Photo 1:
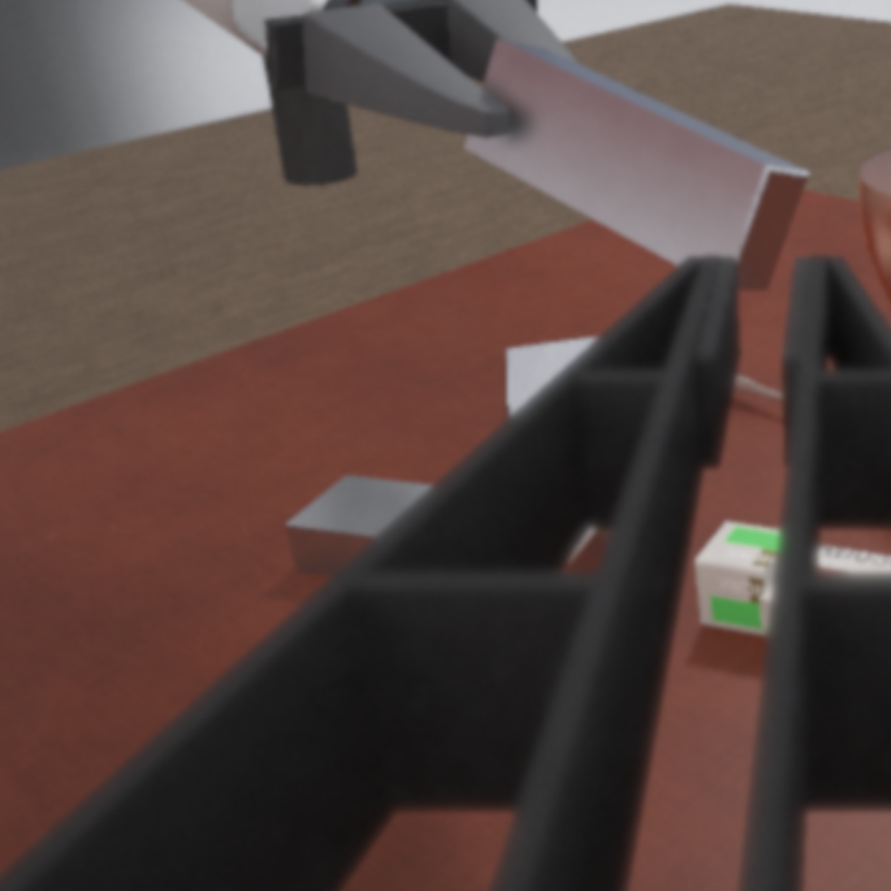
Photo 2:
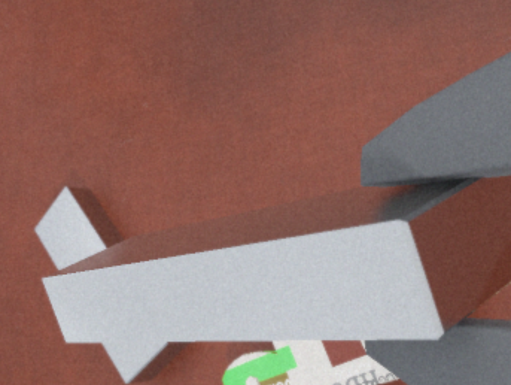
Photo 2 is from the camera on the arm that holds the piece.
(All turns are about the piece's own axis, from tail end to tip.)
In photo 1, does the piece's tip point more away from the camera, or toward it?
toward
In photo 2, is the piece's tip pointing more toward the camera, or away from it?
away
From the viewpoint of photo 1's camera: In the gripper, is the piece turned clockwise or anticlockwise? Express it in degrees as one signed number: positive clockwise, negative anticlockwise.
20
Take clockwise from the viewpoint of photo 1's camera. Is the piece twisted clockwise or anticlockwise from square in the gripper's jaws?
clockwise
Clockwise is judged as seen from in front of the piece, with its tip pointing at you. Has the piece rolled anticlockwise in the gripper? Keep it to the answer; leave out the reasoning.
no
